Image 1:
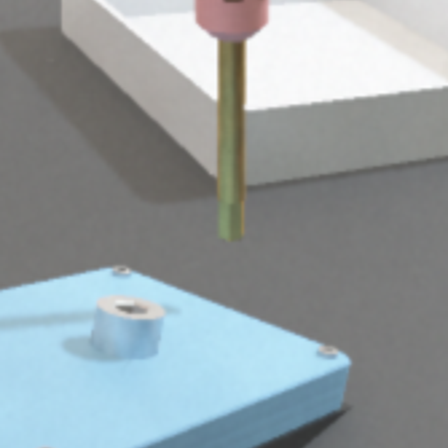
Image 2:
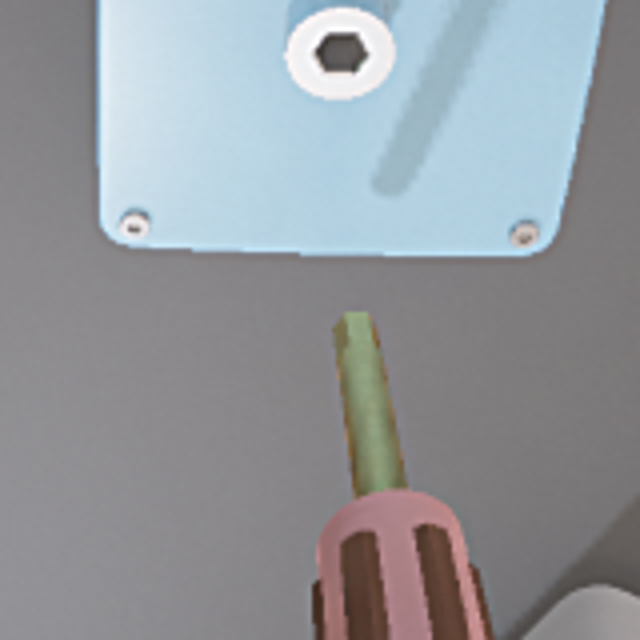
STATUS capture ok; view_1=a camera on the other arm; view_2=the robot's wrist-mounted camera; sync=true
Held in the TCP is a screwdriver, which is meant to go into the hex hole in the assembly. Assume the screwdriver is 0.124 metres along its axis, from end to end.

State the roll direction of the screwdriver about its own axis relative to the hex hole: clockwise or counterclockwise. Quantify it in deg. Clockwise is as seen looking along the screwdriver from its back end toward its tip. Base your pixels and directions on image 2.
0°
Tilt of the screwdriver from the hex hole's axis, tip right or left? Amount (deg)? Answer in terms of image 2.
3° left
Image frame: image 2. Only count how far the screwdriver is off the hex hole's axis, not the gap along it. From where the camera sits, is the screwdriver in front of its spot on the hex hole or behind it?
behind
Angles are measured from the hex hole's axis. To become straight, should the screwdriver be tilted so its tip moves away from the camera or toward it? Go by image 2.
It should be tilted so its tip moves toward the camera.
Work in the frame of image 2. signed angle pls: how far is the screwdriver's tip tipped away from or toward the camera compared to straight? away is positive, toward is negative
+16°
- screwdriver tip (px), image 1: (231, 236)
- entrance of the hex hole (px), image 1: (131, 307)
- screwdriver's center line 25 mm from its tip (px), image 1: (231, 138)
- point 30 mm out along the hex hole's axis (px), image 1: (155, 167)
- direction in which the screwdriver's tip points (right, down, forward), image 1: [-0.04, 0.90, 0.44]
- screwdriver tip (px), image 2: (354, 328)
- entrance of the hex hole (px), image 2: (340, 54)
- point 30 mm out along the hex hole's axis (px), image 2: (353, 200)
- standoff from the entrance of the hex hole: 8.8 mm
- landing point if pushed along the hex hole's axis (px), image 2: (352, 286)
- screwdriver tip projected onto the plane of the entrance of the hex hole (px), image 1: (224, 271)
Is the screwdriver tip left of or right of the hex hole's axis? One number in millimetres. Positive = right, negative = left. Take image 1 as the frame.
18.7
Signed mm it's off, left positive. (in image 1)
-18.7 mm
